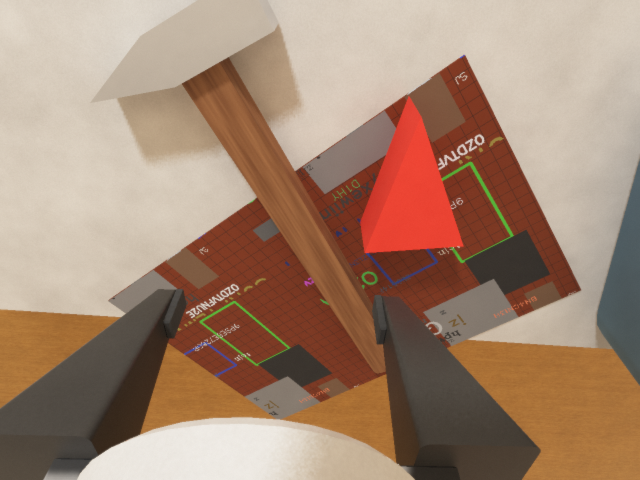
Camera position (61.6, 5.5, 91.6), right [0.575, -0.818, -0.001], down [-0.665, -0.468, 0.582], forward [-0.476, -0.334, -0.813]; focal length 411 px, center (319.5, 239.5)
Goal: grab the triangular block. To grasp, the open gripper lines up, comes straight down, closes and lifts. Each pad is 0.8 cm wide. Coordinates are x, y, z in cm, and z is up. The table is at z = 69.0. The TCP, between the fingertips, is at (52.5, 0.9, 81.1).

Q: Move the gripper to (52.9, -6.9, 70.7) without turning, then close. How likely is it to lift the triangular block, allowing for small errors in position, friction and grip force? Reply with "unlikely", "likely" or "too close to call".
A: too close to call

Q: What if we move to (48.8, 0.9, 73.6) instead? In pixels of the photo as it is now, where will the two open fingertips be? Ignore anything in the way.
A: (192, 241) and (314, 245)

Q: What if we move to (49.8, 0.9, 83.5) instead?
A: (131, 396) and (328, 401)

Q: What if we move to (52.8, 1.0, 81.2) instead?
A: (184, 292) and (375, 298)

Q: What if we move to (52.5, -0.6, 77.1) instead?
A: (240, 248) and (389, 254)
